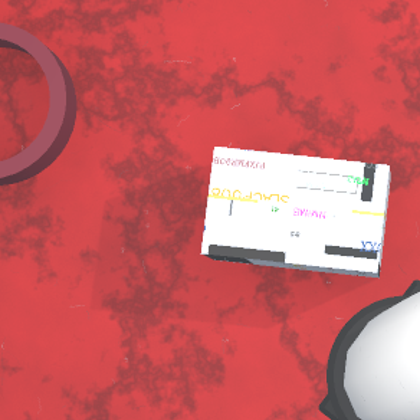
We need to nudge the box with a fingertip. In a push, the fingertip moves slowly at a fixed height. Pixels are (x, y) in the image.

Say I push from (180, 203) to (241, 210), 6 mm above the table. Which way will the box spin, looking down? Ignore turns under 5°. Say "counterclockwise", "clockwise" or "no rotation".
no rotation
